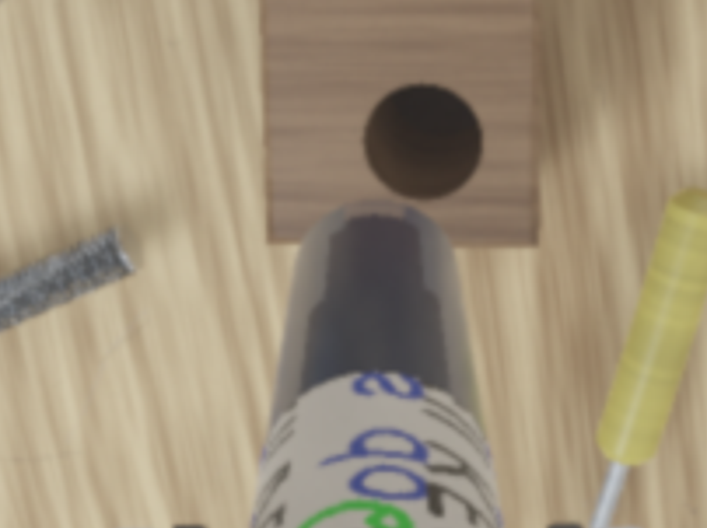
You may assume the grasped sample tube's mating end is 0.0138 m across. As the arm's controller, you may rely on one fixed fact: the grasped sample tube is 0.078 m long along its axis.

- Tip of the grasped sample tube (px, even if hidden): [375, 275]
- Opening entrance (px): [423, 142]
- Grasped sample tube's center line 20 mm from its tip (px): [376, 364]
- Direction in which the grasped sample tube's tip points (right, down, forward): [0.00, -0.19, 0.98]

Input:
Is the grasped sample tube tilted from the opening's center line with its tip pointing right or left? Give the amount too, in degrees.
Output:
6° left

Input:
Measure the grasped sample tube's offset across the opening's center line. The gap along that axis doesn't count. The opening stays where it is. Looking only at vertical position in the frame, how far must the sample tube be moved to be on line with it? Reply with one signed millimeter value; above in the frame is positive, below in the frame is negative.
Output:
-2 mm

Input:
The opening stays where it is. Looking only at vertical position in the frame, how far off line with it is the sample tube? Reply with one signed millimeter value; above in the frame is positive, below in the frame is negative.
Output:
+2 mm

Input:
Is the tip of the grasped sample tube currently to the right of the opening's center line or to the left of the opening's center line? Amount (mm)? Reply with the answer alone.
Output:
0 mm

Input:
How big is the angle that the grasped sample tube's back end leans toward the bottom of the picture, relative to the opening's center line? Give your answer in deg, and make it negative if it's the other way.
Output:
0
